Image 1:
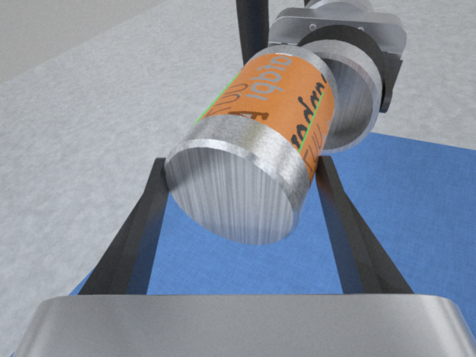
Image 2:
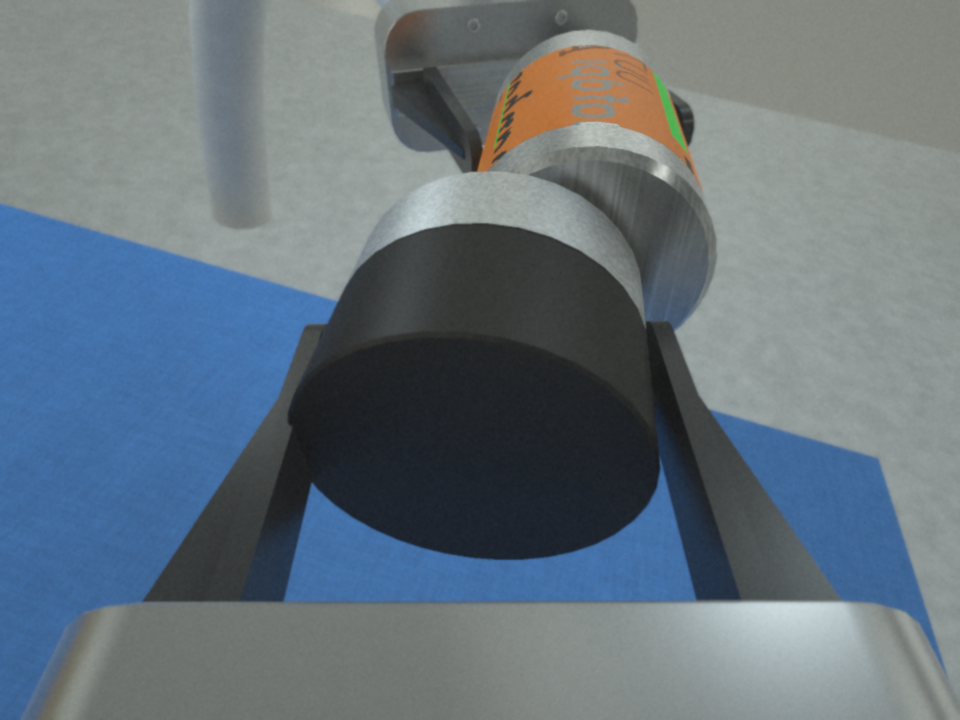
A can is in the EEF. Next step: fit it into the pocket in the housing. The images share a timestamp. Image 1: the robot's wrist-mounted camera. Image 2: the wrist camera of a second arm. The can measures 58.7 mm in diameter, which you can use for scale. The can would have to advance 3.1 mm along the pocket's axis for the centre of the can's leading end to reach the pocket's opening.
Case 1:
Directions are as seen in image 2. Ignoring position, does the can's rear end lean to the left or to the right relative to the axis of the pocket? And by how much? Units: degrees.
left, 1°

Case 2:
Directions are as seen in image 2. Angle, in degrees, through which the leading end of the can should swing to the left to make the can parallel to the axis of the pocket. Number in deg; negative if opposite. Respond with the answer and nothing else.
1

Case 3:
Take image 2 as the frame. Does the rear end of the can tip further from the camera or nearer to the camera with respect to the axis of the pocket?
further

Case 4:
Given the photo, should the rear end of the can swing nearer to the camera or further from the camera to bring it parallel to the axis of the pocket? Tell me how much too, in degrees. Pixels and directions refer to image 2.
nearer, 2°

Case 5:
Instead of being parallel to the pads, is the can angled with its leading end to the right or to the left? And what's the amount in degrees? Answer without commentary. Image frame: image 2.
left, 22°

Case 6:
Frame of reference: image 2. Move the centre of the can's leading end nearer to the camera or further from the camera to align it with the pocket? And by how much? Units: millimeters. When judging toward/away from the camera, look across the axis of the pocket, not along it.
further, 7.5 mm

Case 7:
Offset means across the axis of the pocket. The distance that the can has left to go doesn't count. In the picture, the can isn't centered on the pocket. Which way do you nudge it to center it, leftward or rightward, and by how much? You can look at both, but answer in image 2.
Leftward, 19.0 mm

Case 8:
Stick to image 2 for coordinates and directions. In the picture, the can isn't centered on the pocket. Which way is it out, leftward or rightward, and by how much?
Rightward, 19.0 mm
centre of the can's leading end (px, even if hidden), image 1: (286, 94)
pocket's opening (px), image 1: (318, 108)
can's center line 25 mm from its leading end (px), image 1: (274, 116)
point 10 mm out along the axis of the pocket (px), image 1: (314, 117)
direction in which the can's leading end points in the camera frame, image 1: [0.38, -0.67, 0.64]
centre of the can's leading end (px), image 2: (582, 275)
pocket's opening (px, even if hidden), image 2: (497, 302)
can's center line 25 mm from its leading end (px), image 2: (581, 220)
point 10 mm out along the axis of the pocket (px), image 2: (501, 276)
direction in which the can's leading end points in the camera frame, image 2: [-0.12, 0.68, -0.73]
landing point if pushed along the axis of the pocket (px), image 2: (582, 283)
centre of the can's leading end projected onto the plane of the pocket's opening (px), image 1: (288, 92)
